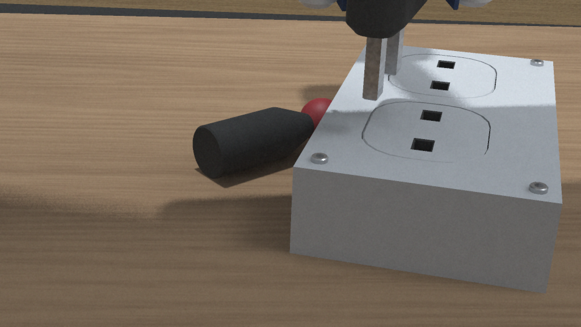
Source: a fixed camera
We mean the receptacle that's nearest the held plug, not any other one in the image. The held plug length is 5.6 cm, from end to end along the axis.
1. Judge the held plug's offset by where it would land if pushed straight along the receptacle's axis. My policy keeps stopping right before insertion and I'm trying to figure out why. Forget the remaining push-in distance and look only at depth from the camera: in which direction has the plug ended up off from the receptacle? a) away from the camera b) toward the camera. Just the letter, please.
a
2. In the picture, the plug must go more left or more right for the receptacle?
More right
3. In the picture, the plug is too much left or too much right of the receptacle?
Too much left
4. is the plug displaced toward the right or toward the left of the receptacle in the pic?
toward the left
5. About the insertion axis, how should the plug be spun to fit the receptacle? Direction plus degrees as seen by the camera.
CCW 5°
